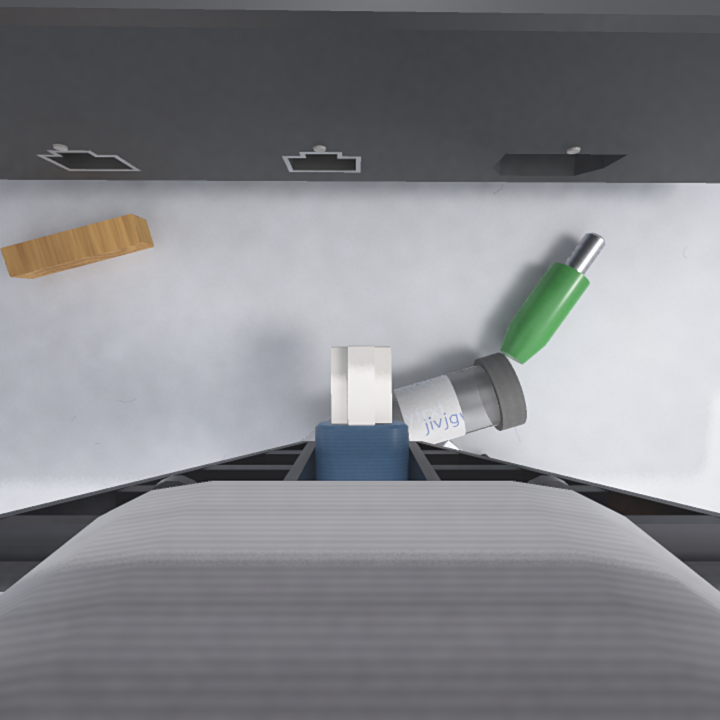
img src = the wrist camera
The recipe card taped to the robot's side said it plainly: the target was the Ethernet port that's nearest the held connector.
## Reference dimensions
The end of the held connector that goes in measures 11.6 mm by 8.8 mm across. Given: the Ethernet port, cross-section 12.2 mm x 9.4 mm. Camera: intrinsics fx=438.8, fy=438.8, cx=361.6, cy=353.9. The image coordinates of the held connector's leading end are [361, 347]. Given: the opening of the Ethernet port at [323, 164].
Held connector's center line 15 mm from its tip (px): [361, 422]
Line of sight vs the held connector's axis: 86°
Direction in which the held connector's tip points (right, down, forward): [-0.01, -1.00, 0.06]
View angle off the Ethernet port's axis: 73°
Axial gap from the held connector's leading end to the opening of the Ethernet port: 34.6 mm
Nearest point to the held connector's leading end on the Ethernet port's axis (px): [324, 348]
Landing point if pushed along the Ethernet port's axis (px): [361, 168]
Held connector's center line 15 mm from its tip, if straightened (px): [361, 420]

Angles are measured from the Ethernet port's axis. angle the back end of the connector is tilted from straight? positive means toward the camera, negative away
+9°

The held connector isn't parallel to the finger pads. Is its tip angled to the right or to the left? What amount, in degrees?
0°

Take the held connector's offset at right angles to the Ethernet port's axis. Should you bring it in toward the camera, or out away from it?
In toward the camera
